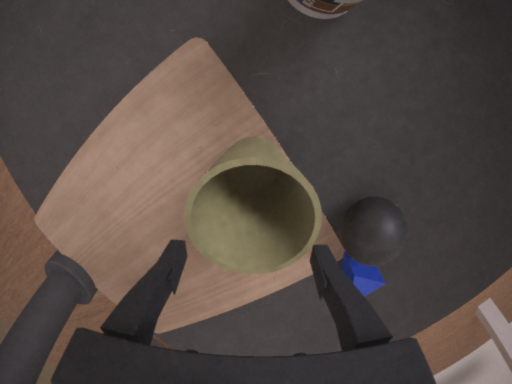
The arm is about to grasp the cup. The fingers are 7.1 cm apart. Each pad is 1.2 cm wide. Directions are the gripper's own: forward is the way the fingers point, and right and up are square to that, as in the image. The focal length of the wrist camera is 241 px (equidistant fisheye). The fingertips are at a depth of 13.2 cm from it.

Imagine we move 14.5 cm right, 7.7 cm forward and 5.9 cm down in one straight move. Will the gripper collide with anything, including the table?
Yes.
